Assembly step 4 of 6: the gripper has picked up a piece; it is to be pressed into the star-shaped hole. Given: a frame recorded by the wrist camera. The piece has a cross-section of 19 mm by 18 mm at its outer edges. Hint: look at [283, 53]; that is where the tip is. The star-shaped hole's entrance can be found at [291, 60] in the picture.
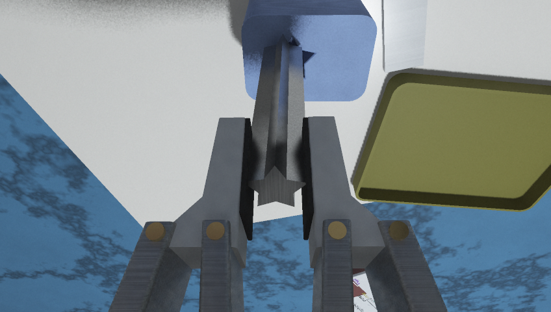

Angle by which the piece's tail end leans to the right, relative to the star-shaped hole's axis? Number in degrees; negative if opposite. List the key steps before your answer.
Tip at [283, 53]
50 mm back along its center line: [279, 109]
If it were straight, that would be at [283, 106]
The difference has a component of 3.6 px to the left
At about 2.57 px/mm, that's 3.6 / 2.57 = 1.4 mm
Its tail end leans asin(1.4 / 50) = 2° that way, so its tip points to the right
Answer: -2
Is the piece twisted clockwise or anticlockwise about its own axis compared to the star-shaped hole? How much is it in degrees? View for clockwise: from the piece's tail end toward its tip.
anticlockwise, 1°
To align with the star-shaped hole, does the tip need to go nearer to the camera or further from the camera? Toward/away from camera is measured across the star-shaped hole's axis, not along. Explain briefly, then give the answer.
Tip at [283, 53], star-shaped hole at [291, 60]
Gap along the axis ≈ 2.0 mm
Pushed straight in, it lands at [283, 51]
Its miss has a component of 9.4 px nearer to the camera
Scale that way ≈ 1.86 px/mm
Offset = 9.4 / 1.86 = 5.1 mm
Answer: further
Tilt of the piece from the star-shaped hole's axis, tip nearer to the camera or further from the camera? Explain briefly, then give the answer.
If it were straight, the piece would be seen about 23° from end-on
It's seen about 25° from end-on
Its tail end leans 25 - 23 = 2° further from the camera, so its tip points nearer to the camera
Answer: nearer
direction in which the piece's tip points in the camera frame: [0.04, -0.68, 0.73]
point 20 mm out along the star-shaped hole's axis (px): [292, 78]
